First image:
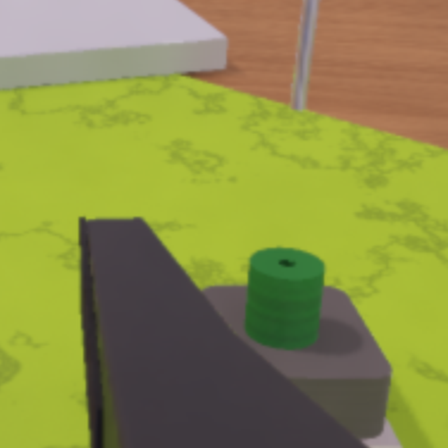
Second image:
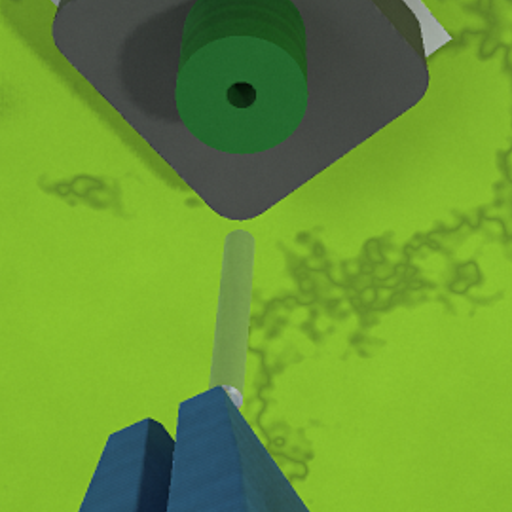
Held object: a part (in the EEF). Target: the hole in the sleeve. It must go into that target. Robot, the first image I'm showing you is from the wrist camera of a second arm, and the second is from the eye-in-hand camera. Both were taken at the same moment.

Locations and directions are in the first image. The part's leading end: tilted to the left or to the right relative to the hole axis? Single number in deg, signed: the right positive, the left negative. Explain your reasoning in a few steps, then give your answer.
Leading end at [297, 109]
10 mm back along its center line: [304, 57]
If it were straight, that would be at [302, 57]
The difference has a component of 1.9 px to the right
At about 5.59 px/mm, that's 1.9 / 5.59 = 0.3 mm
Its rear end leans asin(0.3 / 10) = 2° that way, so its leading end points to the left
Answer: -2
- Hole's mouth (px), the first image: [286, 262]
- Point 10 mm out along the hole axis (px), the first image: [291, 217]
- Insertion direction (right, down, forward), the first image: [0.01, 0.94, 0.35]
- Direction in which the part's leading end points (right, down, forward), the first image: [-0.02, 0.94, 0.35]
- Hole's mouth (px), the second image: [241, 95]
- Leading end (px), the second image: [240, 241]
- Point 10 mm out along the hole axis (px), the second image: [239, 136]
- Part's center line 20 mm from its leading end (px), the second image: [228, 366]
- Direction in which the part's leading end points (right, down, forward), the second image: [0.02, -0.46, 0.89]
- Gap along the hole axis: 32.2 mm
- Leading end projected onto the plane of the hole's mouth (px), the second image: [246, 93]
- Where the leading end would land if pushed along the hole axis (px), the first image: [283, 262]
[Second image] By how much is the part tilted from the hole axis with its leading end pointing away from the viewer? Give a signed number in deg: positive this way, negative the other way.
-1
